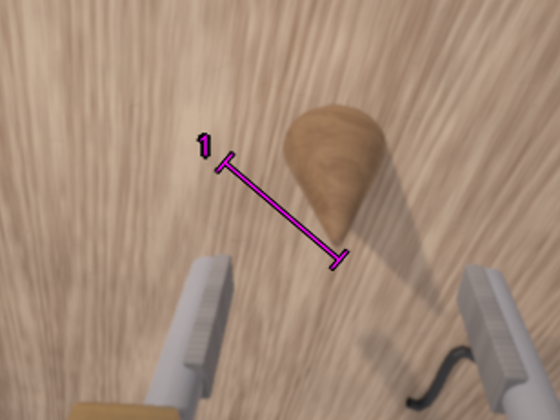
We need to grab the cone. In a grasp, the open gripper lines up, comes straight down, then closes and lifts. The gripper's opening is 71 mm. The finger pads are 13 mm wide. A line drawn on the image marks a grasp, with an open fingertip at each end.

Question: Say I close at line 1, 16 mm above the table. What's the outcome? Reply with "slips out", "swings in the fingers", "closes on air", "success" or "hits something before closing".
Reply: closes on air
